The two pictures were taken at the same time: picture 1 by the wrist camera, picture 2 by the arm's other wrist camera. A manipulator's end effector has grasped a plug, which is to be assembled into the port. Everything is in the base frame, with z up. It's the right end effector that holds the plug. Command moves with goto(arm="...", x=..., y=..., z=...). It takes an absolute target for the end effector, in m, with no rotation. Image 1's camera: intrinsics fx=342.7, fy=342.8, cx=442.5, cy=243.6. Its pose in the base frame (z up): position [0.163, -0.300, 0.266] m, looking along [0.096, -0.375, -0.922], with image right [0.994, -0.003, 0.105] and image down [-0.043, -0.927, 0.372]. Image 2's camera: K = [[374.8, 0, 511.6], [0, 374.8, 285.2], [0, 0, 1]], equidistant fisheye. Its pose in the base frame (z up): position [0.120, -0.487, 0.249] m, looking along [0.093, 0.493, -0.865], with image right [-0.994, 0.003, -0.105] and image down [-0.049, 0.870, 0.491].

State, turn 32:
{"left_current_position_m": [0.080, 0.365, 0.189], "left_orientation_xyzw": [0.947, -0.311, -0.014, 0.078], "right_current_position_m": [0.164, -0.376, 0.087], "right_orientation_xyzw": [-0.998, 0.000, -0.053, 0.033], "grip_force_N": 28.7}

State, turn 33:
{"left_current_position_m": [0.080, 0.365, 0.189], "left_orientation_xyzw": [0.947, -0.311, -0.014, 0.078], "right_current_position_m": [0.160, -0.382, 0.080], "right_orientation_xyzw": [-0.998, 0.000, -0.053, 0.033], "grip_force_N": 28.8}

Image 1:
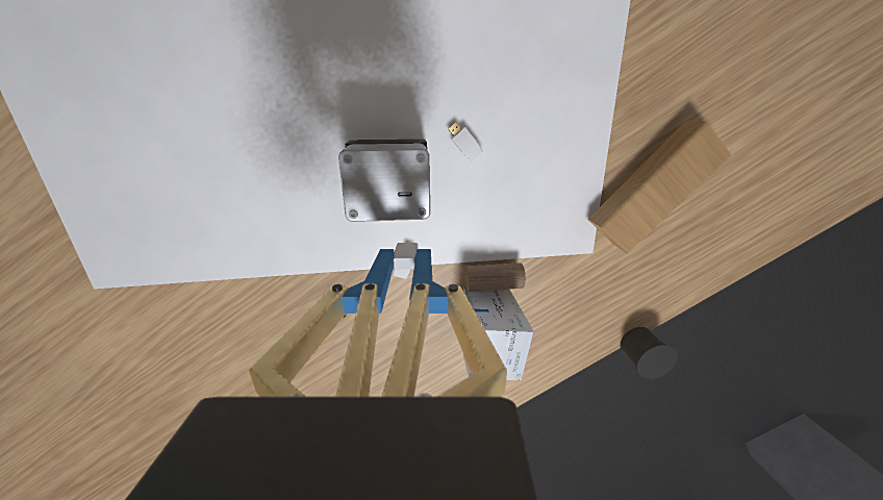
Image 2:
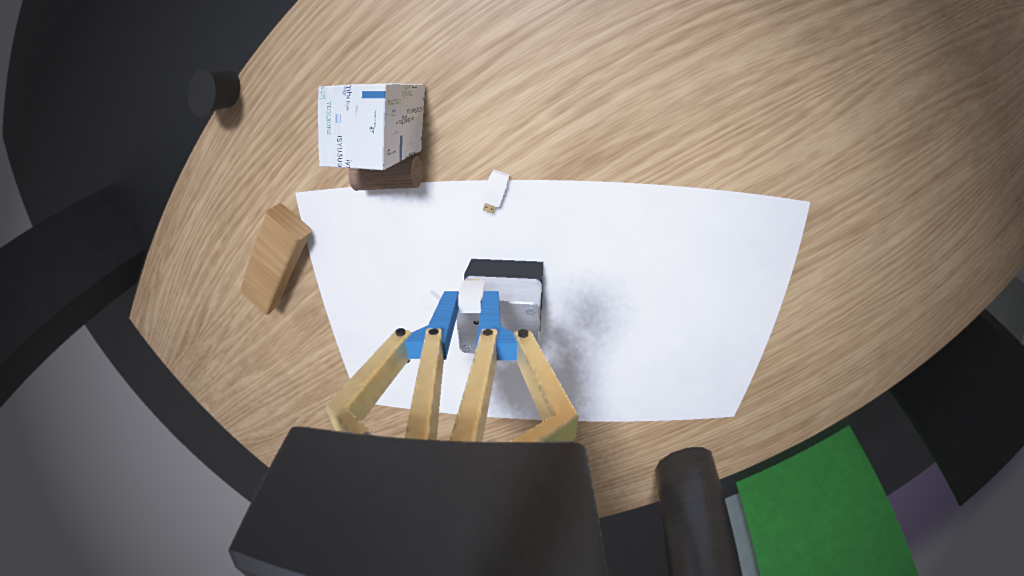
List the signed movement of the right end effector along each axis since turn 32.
[-0.004, -0.006, -0.007]
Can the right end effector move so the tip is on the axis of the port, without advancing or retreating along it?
goto(arm="right", x=0.159, y=-0.350, z=0.080)
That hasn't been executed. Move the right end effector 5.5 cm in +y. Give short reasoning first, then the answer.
Now at [0.160, -0.382, 0.080]
Move by [0.000, 0.055, 0.000]
x: 0.160 + 0.000 = 0.160
y: -0.382 + 0.055 = -0.327
z: 0.080 + 0.000 = 0.080
So: goto(arm="right", x=0.160, y=-0.327, z=0.080)
